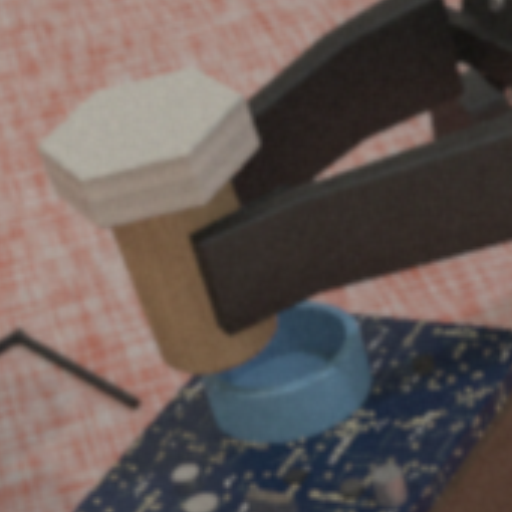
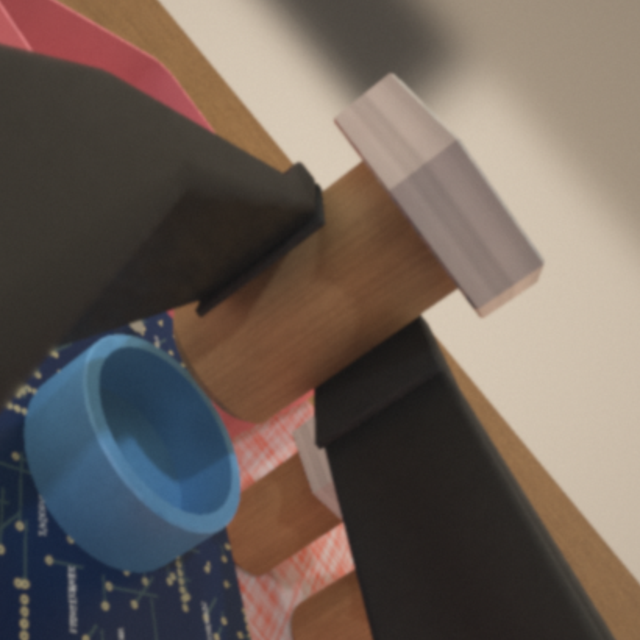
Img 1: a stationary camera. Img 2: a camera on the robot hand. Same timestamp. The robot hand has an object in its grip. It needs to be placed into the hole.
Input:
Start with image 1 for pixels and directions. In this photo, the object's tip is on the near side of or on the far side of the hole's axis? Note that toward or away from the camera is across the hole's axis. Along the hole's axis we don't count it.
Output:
near side
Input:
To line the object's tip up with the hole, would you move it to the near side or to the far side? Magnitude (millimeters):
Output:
5 mm to the far side
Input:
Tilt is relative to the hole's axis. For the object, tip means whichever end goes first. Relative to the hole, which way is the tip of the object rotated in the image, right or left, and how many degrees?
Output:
Right, 2 degrees
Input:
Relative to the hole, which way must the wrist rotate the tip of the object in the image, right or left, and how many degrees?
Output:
Left, 2 degrees
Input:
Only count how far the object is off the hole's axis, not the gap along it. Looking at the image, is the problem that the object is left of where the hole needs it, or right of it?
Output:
It's left of it.
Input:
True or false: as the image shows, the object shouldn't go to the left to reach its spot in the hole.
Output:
True
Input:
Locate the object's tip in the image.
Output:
x=221, y=343
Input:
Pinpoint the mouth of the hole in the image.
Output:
x=278, y=346
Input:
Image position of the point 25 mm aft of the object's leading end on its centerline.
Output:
x=186, y=249
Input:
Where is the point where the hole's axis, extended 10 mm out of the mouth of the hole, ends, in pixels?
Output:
x=267, y=309
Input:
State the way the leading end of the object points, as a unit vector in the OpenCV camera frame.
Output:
[0.23, 0.72, 0.65]
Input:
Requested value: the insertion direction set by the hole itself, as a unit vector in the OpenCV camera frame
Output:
[0.20, 0.74, 0.64]
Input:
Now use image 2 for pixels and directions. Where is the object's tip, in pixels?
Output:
x=215, y=366
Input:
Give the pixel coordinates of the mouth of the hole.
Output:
x=170, y=425
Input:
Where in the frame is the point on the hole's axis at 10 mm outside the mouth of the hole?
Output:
x=214, y=394
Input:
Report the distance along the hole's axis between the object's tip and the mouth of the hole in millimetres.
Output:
8 mm
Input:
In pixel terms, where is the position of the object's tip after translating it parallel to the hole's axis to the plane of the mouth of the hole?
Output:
x=185, y=388
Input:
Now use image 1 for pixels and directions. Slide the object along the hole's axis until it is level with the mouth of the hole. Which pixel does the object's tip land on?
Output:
x=230, y=371
